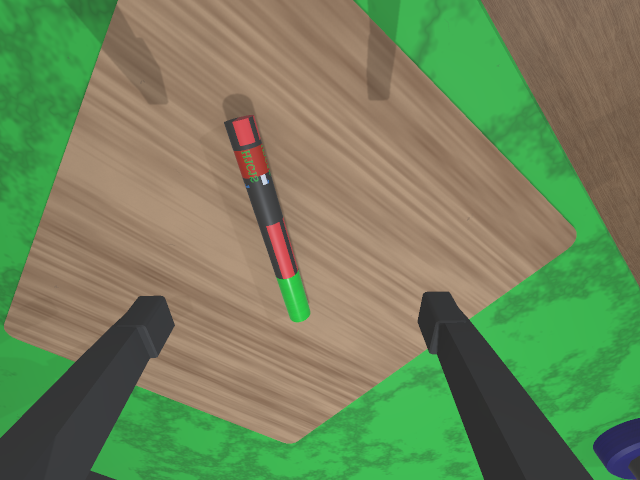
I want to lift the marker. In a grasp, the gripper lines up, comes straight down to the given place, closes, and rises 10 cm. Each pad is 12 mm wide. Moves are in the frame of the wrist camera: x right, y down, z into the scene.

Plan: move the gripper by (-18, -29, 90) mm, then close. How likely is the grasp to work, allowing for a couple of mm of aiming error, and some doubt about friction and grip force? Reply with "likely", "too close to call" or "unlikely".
likely

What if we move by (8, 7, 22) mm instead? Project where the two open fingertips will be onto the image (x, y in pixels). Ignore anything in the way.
(213, 315) and (420, 312)

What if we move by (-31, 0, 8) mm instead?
(100, 305) and (330, 302)

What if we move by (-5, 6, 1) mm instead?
(158, 326) and (405, 323)

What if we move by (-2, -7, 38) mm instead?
(205, 279) and (389, 276)

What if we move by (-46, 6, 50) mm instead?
(128, 300) and (298, 298)

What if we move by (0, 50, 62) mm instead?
(225, 374) and (382, 372)

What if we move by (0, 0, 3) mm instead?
(174, 309) and (417, 305)

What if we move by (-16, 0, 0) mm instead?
(124, 311) and (373, 307)
